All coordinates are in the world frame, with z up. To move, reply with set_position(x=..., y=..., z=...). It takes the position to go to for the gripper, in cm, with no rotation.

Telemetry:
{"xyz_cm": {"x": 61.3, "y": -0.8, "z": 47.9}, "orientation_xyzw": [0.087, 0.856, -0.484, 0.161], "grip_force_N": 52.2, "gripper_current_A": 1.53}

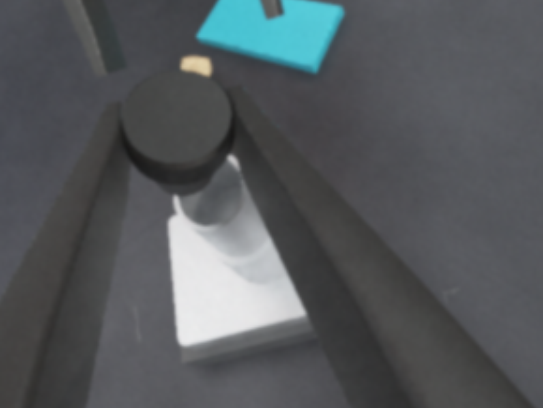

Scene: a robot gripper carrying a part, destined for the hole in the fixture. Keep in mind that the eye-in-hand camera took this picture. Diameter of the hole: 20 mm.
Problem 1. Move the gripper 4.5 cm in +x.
set_position(x=65.8, y=-0.8, z=47.9)
